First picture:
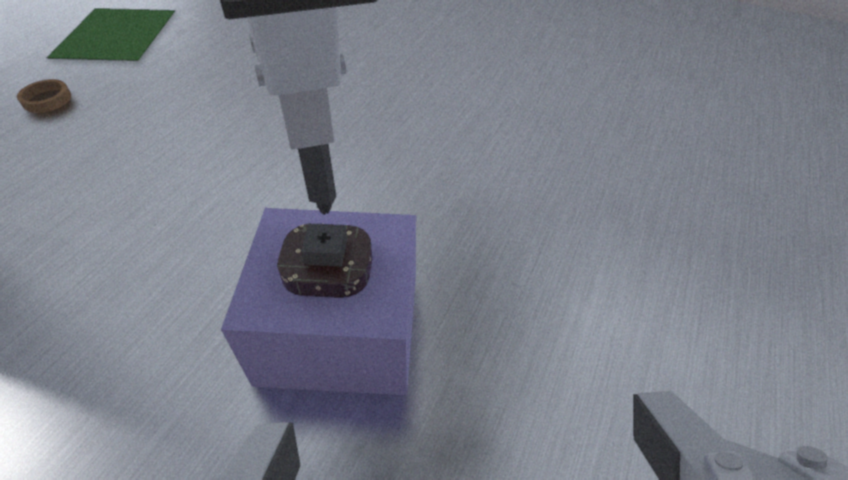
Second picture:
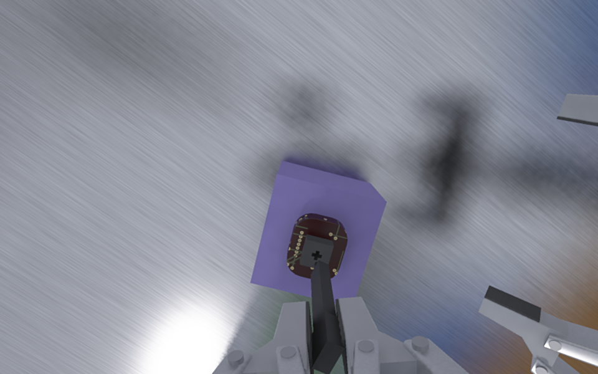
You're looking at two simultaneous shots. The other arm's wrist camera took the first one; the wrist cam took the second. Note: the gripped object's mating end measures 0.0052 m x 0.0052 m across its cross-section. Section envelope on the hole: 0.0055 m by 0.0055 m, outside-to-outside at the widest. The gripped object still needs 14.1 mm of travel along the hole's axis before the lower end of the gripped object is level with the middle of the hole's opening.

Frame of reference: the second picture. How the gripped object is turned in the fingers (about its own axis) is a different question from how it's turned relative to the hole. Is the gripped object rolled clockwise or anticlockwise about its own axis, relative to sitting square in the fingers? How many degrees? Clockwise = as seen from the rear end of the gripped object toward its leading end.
31° clockwise

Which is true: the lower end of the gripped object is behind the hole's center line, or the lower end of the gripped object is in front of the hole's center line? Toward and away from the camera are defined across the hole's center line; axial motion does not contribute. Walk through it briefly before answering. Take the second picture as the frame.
The second picture: leading end at x=318, y=263, hole at x=316, y=255
The first picture: leading end at x=325, y=212, hole at x=323, y=237
Let g be the gap along the axis, d the offset away from the second picture's camera, and s the offset to the right in the second picture
s ≈ 0.7 mm
In the second picture it looks 3.8 mm out along the axis: 0.42 g + 0.91 d = 3.8
In the first picture it looks 9.0 mm out along the axis: 0.67 g - 0.02 d - 0.74 s = 9.0
Solving: g = 14.1 mm, d = -2.3 mm
=> In front

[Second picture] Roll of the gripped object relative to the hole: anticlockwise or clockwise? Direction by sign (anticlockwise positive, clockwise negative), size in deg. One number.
-11

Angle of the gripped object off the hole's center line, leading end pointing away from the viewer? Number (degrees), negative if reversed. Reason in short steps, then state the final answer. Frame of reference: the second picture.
Leading end at x=318, y=263
50 mm back along its center line: x=325, y=327
If it were straight, that would be at x=325, y=327
The difference has a component of 0.0 px toward the viewer
At about 2.53 px/mm, that's 0.0 / 2.53 = 0.0 mm
Its rear end leans asin(0.0 / 50) = 0° that way
=> 0
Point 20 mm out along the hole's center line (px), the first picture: x=316, y=200
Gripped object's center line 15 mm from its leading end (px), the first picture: x=319, y=181
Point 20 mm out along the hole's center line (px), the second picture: x=318, y=273
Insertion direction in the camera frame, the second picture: [0.02, -0.23, 0.97]
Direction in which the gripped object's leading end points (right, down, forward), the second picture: [0.02, -0.23, 0.97]
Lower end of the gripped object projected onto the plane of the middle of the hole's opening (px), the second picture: x=317, y=251
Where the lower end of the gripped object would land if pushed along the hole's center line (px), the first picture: x=330, y=238
